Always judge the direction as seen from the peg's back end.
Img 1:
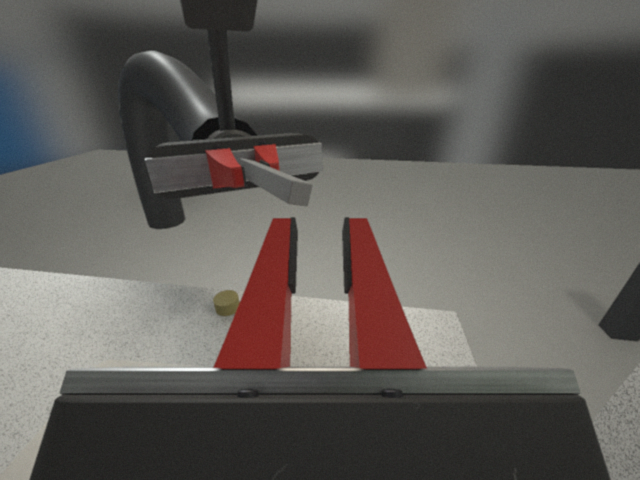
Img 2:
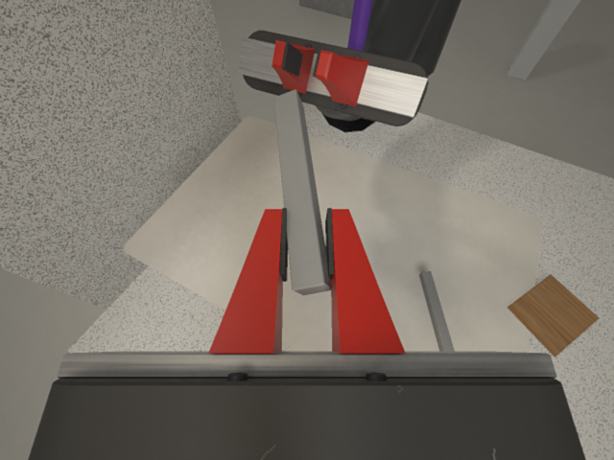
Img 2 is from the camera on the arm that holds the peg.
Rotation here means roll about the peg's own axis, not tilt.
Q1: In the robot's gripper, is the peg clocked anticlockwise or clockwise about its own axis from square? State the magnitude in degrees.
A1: 18° anticlockwise
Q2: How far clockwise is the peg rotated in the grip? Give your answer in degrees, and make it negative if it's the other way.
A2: -18
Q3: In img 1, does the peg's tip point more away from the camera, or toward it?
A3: Toward
